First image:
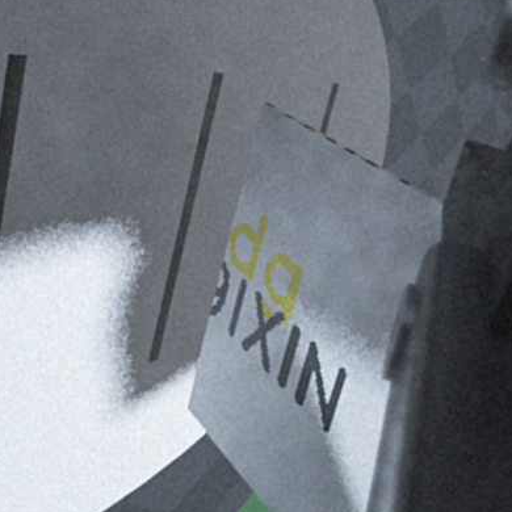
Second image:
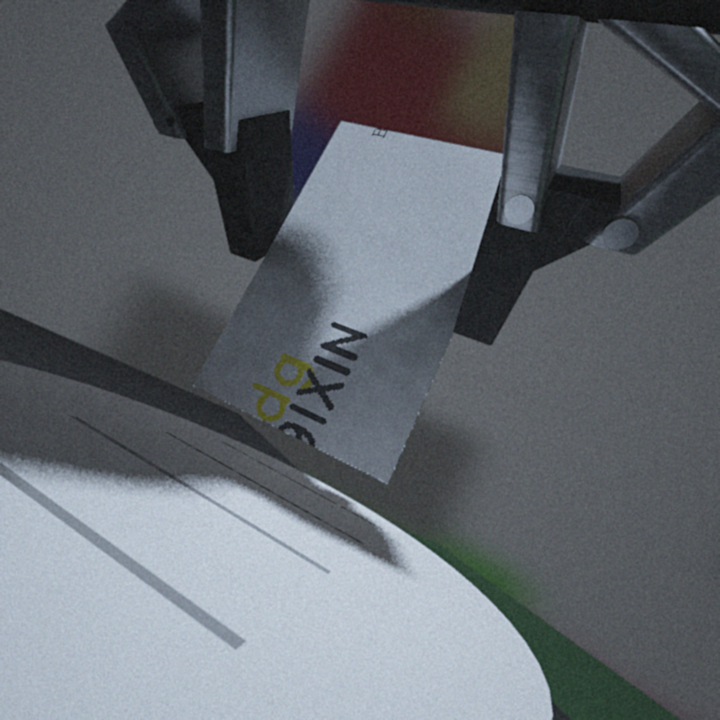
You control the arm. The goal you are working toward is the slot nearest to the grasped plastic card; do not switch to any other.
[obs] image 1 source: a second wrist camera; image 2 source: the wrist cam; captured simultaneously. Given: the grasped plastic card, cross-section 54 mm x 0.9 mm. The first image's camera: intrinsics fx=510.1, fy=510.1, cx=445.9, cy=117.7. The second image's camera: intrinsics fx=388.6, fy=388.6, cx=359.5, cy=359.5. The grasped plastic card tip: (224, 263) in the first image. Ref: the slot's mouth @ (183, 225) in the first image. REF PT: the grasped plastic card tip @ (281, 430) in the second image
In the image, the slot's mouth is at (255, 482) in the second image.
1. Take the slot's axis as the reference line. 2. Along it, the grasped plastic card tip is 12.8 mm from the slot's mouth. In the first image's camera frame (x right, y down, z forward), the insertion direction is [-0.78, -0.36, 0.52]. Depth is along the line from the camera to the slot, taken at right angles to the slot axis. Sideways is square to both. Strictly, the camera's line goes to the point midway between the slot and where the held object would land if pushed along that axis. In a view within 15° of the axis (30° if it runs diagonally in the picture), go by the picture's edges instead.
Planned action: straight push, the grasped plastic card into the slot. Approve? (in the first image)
Yes. It's lined up and straight, so guide it straight in.
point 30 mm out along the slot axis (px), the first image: (293, 325)
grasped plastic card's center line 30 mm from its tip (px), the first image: (356, 382)
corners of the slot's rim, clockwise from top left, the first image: (213, 75), (223, 76), (158, 357), (148, 361)
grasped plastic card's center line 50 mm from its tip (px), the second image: (372, 250)
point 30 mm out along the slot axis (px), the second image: (315, 364)
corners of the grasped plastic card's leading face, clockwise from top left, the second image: (196, 387), (198, 388), (382, 481), (381, 481)
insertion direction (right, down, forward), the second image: [-0.42, 0.89, -0.18]
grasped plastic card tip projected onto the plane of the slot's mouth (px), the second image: (255, 482)
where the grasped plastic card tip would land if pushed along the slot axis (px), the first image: (182, 226)
